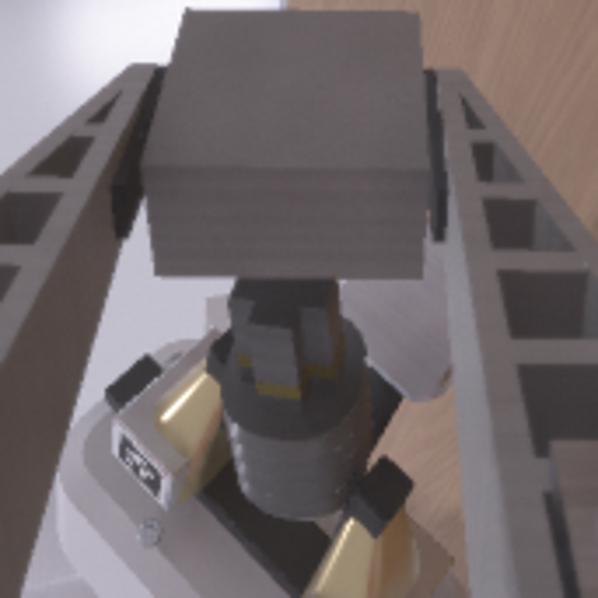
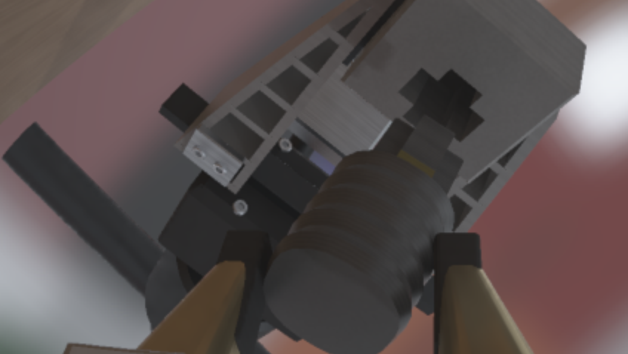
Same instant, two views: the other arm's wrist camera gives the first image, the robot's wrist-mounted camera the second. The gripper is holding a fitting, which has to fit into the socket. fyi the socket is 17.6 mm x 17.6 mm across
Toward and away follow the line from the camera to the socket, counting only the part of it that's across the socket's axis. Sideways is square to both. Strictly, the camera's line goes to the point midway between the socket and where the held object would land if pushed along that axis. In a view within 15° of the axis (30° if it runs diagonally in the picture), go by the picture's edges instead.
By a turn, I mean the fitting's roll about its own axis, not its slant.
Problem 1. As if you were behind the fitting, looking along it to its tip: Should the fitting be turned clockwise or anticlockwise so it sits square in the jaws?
Anticlockwise
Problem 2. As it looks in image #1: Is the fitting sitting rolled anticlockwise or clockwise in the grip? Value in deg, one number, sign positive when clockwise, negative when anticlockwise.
-28.1
